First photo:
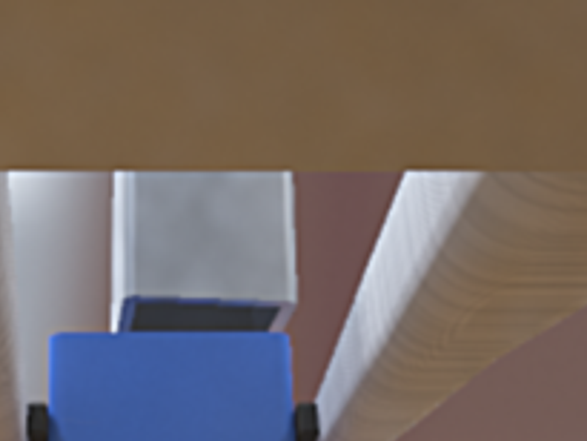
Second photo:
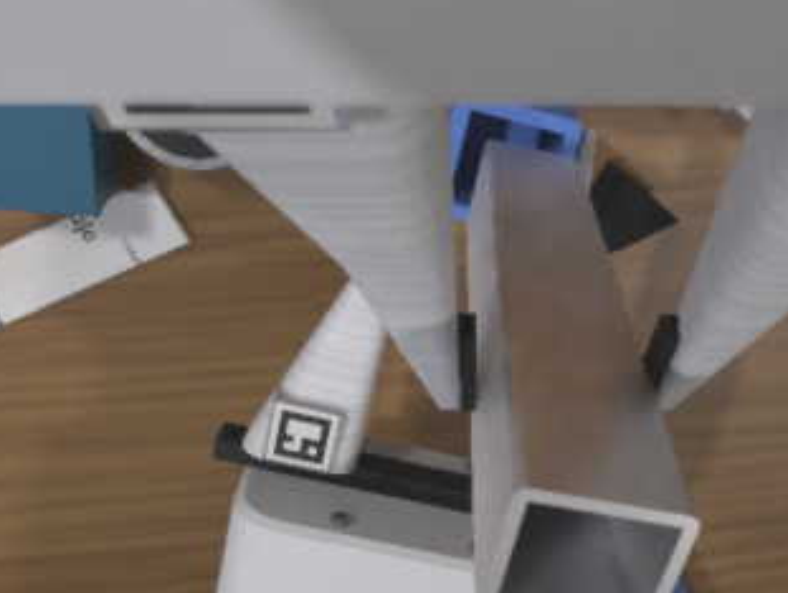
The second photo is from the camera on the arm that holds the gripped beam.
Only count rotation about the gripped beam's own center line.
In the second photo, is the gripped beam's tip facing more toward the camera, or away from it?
Away
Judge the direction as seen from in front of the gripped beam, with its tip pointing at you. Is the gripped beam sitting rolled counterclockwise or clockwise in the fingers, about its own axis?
Counterclockwise
